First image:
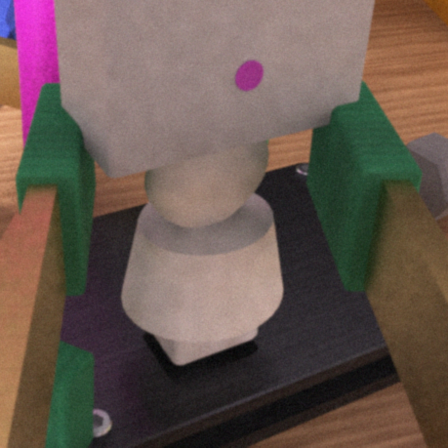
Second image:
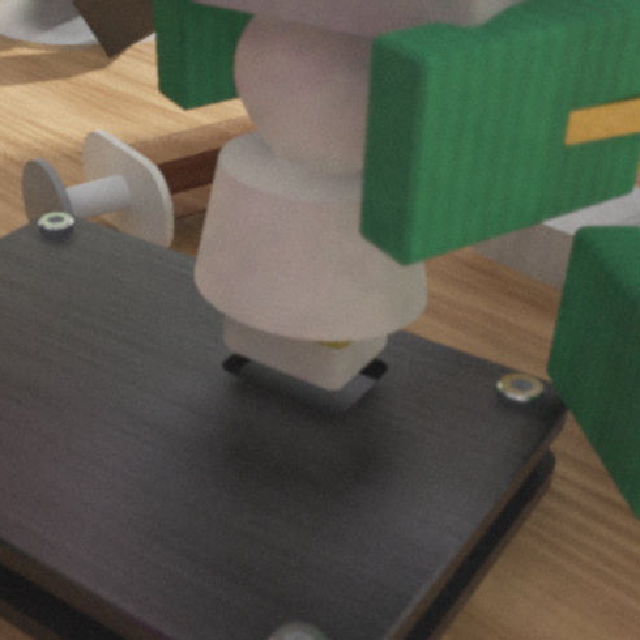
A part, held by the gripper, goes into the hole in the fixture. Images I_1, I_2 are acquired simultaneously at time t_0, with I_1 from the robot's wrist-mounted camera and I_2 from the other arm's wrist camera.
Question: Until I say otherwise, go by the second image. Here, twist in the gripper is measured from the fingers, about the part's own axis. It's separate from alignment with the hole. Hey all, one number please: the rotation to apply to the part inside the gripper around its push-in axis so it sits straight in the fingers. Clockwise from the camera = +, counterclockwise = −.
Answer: 25°
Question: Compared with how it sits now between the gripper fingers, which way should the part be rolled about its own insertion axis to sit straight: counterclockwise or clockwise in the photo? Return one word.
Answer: clockwise
